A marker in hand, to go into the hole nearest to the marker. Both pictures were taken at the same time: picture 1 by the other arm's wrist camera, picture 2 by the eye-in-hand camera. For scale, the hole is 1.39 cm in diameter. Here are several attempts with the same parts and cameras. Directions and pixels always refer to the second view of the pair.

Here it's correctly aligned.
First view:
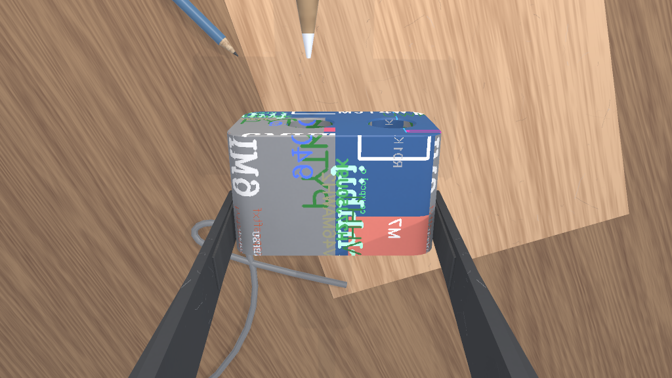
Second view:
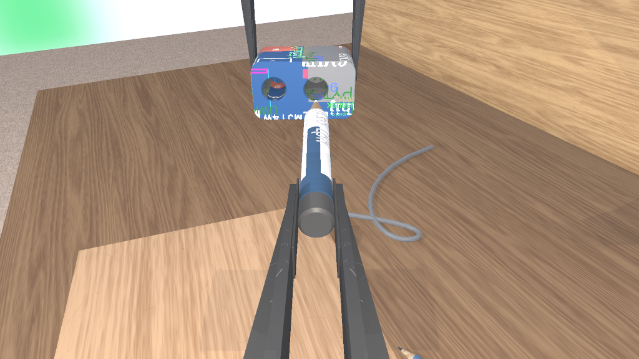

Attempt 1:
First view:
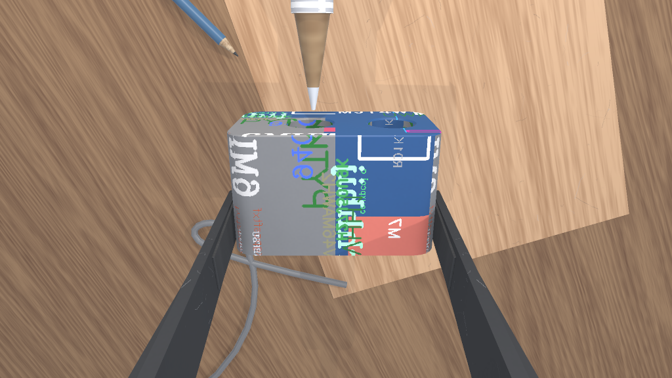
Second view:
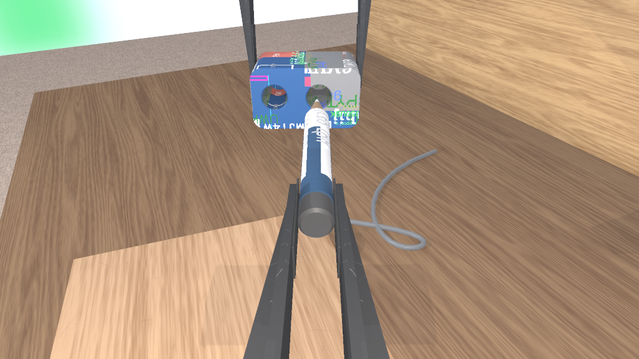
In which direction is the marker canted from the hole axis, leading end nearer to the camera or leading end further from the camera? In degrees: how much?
0°
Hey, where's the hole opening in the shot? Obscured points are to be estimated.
(319, 97)
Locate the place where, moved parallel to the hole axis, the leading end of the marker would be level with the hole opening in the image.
(316, 97)
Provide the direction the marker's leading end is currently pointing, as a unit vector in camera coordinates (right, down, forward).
[0.00, -0.51, 0.86]

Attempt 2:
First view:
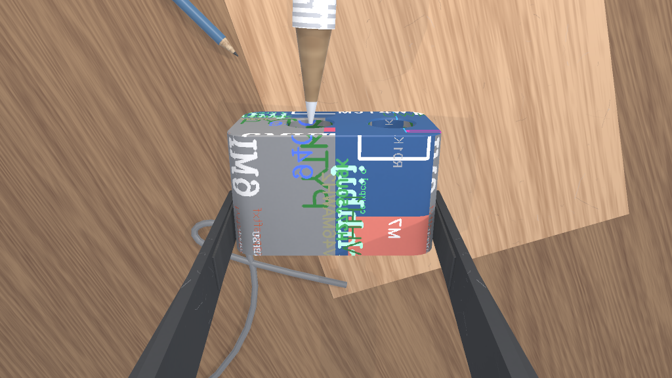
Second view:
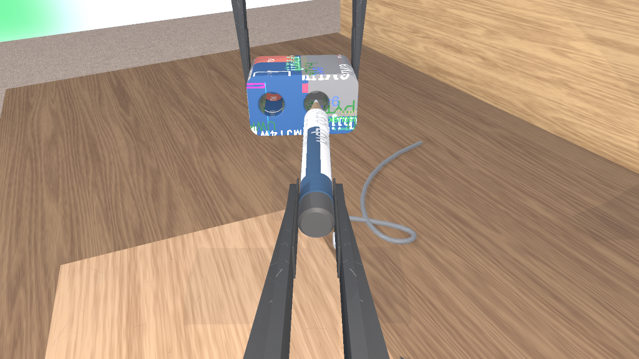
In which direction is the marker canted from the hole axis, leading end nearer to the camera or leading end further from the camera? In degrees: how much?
2° further
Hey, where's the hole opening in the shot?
(316, 103)
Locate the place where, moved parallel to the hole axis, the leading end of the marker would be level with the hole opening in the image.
(316, 100)
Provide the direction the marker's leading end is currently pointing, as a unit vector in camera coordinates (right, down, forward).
[-0.01, -0.51, 0.86]

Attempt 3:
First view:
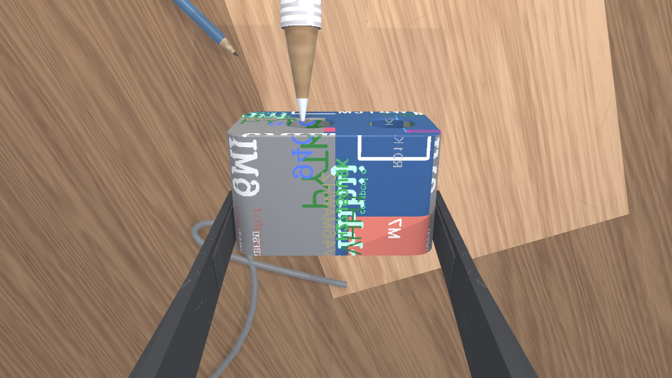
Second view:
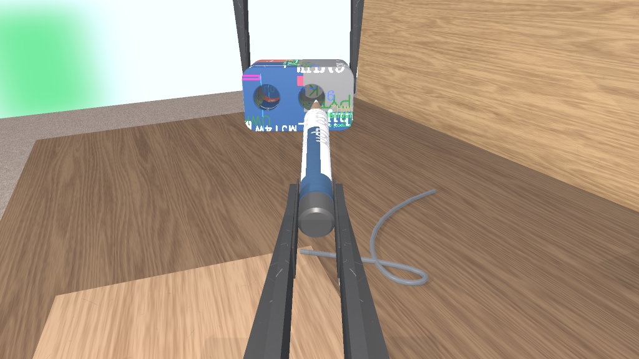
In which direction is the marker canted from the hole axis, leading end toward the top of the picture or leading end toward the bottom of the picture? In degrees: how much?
8° up
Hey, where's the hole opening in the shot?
(311, 97)
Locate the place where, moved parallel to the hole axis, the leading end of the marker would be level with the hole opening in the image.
(316, 100)
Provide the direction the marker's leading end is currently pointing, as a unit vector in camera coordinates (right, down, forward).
[-0.01, -0.51, 0.86]

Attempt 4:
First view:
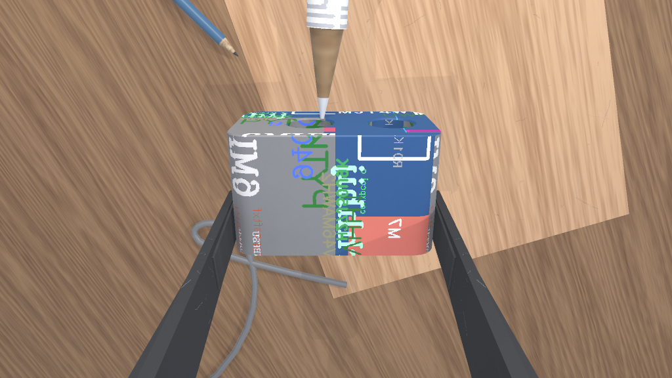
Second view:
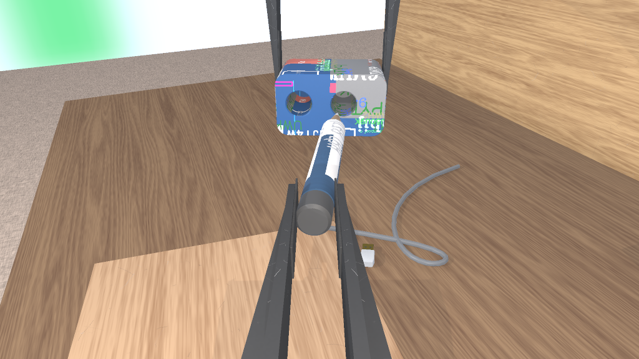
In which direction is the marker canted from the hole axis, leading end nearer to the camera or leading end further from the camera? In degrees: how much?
2° further
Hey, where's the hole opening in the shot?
(343, 104)
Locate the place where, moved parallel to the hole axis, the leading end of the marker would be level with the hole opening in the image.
(337, 114)
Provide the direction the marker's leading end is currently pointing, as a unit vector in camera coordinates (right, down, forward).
[0.11, -0.44, 0.89]

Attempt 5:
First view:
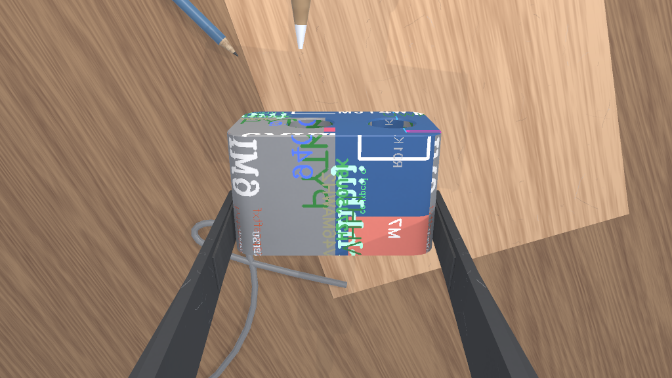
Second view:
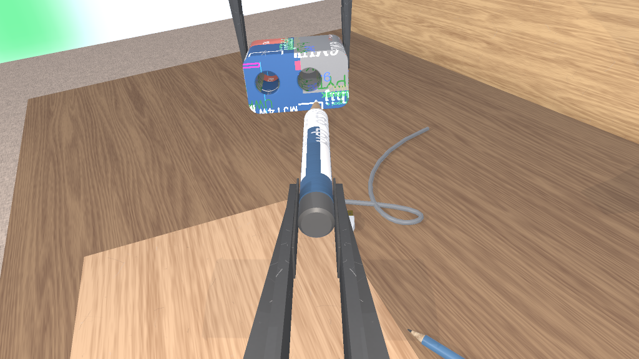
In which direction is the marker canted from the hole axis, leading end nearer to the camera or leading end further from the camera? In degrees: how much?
2° further
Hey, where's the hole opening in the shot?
(309, 80)
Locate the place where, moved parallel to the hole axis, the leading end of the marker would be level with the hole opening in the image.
(314, 87)
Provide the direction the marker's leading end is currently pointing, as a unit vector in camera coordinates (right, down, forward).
[-0.01, -0.51, 0.86]
